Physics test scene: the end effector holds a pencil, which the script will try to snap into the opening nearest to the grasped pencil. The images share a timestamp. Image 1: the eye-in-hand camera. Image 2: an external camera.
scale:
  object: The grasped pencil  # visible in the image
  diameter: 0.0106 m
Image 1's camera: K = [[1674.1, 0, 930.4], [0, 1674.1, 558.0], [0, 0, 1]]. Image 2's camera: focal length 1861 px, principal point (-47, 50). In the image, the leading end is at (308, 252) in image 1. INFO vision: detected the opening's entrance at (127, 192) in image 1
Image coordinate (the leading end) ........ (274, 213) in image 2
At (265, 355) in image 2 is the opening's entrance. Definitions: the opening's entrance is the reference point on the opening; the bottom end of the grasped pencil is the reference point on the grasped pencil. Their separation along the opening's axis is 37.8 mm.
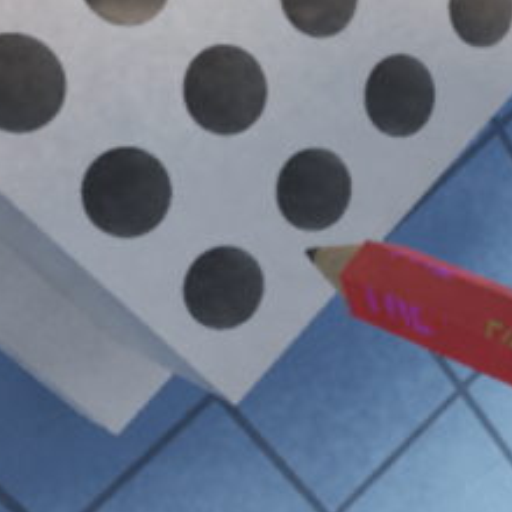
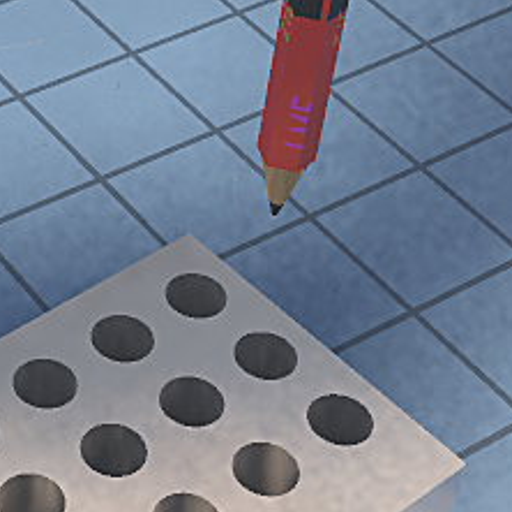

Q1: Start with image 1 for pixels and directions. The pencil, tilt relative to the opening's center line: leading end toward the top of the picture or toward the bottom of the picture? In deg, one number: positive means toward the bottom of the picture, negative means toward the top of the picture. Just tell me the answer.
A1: 0
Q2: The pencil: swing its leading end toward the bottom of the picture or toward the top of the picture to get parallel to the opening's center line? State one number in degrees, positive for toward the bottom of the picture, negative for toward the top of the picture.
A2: 0
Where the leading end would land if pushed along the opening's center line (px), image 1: (153, 187)
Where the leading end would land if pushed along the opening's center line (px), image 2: (246, 355)
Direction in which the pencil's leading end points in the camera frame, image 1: [-0.76, -0.33, 0.55]
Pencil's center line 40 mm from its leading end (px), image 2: (308, 40)
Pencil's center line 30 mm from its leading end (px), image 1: (455, 313)
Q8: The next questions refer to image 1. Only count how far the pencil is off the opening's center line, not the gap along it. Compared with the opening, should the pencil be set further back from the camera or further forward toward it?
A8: Further forward
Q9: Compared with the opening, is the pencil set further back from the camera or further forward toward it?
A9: Further back
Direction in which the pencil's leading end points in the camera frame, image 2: [-0.03, 0.78, 0.62]
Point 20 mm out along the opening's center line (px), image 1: (205, 225)
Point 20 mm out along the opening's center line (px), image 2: (280, 282)
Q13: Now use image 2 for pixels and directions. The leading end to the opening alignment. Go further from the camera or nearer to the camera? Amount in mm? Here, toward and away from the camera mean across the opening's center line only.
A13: Further, 1.2 mm
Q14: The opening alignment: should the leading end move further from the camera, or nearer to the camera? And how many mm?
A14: Further, 1.2 mm
